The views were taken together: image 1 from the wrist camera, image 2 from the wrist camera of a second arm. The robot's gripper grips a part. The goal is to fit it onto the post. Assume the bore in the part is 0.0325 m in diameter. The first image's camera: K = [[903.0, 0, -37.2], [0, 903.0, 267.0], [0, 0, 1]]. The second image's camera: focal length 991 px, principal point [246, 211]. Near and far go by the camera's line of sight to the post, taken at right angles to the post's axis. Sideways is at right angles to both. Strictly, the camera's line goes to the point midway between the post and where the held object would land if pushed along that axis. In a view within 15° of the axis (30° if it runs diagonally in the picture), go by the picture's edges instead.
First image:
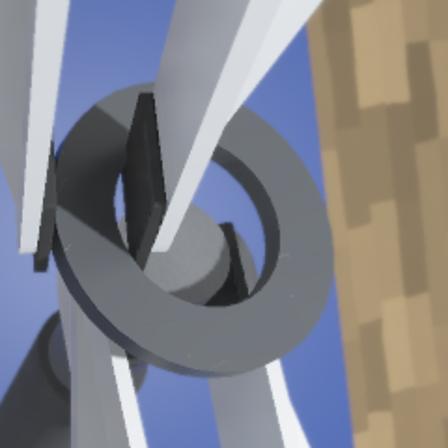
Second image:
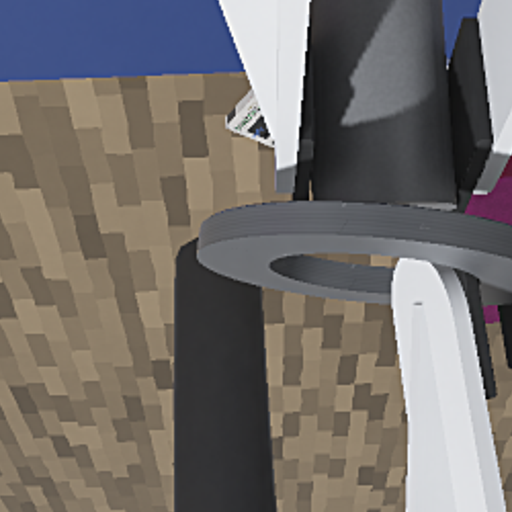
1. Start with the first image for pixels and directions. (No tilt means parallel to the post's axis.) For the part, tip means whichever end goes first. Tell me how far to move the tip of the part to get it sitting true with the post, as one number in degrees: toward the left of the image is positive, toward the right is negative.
-10.2°
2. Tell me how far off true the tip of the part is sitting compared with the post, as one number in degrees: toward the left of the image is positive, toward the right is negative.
10.2°
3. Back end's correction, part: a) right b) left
b
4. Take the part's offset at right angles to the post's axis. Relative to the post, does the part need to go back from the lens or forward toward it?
Forward toward the lens, 2.1 mm.
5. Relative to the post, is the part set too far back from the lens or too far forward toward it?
Too far back from the lens, 2.1 mm.
